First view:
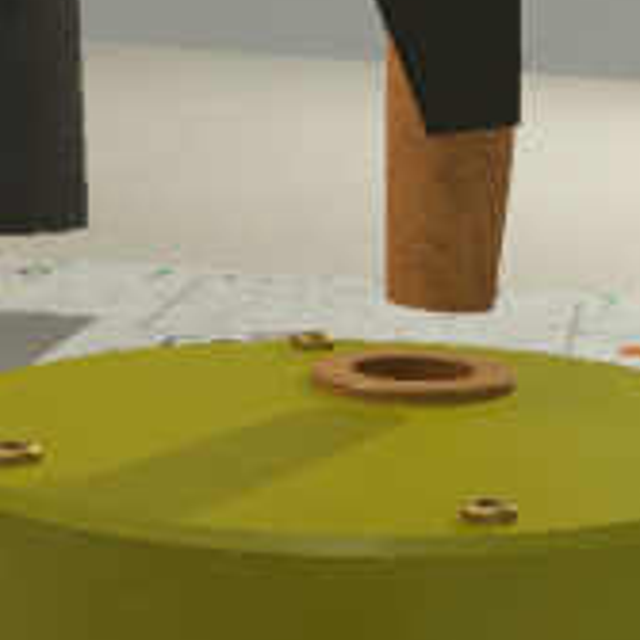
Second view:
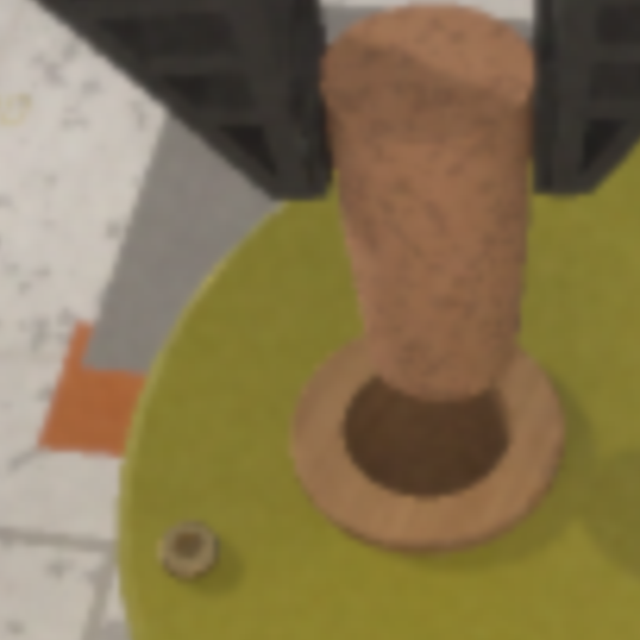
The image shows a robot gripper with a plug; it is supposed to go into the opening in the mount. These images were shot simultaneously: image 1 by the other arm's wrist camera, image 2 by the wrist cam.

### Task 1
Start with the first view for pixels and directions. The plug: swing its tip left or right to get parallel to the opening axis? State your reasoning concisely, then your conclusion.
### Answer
Tip at (440, 303)
20 mm back along its center line: (449, 157)
If it were straight, that would be at (441, 157)
The difference has a component of 7.8 px right
At about 7.77 px/mm, that's 7.8 / 7.77 = 1.0 mm
Its back end leans asin(1.0 / 20) = 3° that way, so its tip points left
So: right

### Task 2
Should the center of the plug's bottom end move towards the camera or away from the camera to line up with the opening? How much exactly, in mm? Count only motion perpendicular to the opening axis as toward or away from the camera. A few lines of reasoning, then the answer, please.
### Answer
The first view: tip at (440, 303), opening at (414, 368)
The second view: tip at (443, 341), opening at (427, 425)
Let g be the gap along the axis, d the offset away from the first view's camera, and s the offset to the right in the first view
s ≈ 3.4 mm
In the first view it looks 9.0 mm out along the axis: 0.98 g + 0.21 d = 9.0
In the second view it looks 2.1 mm across the axis (right is positive): -0.99 d + 0.12 s = 2.1
Solving: g = 9.5 mm, d = -1.7 mm
So: away, 1.7 mm
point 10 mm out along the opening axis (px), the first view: (414, 297)
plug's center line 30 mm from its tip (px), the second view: (429, 114)
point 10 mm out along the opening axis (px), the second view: (423, 367)
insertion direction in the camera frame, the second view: [0.01, 0.41, 0.91]
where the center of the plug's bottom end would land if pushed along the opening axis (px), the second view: (446, 398)
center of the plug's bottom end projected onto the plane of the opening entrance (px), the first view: (440, 372)
